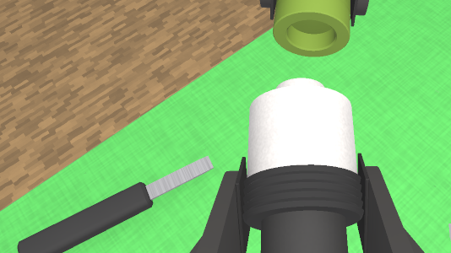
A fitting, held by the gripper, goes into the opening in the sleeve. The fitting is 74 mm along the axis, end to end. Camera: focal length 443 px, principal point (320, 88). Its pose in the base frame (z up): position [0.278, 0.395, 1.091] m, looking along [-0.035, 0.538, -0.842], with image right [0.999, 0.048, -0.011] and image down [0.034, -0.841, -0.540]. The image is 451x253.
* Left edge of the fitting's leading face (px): (275, 90)
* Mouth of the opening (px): (311, 36)
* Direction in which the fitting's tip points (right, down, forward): [-0.04, -0.87, 0.49]
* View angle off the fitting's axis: 61 degrees
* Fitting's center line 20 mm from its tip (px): (301, 150)
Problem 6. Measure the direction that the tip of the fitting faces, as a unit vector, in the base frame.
[-0.09, 0.99, 0.05]
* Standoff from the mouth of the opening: 22 mm
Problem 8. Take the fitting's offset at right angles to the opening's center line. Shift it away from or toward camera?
Away
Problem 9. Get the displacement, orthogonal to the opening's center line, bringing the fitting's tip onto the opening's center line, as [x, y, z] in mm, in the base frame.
[2.1, 0.1, -1.7]
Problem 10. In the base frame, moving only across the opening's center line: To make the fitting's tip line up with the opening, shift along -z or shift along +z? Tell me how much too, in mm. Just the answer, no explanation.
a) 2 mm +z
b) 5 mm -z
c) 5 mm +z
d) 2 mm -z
d
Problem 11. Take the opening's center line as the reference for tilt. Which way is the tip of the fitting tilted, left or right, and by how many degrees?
Left, 5 degrees
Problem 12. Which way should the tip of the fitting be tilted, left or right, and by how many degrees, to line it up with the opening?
Right, 5 degrees
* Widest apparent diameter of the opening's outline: 49 px
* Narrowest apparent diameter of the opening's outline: 29 px
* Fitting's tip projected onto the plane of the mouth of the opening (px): (304, 33)
